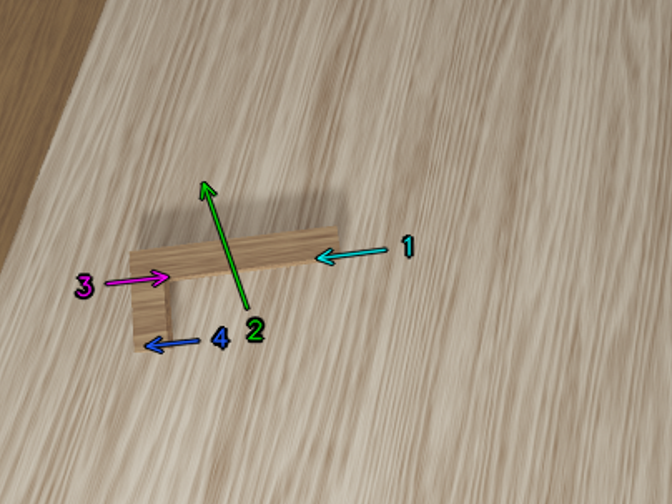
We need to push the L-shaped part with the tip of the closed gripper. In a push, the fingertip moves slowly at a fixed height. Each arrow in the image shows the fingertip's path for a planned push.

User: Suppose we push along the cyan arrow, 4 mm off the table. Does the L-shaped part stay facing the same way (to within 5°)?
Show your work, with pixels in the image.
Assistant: The push goes from (385, 249) to (318, 258).
In the image, it goes mostly left.
The center of mass is at (216, 270).
The push's line passes through the center of mass.
Pushing left, through the center of mass, slides it with almost no turn.
Answer: Yes
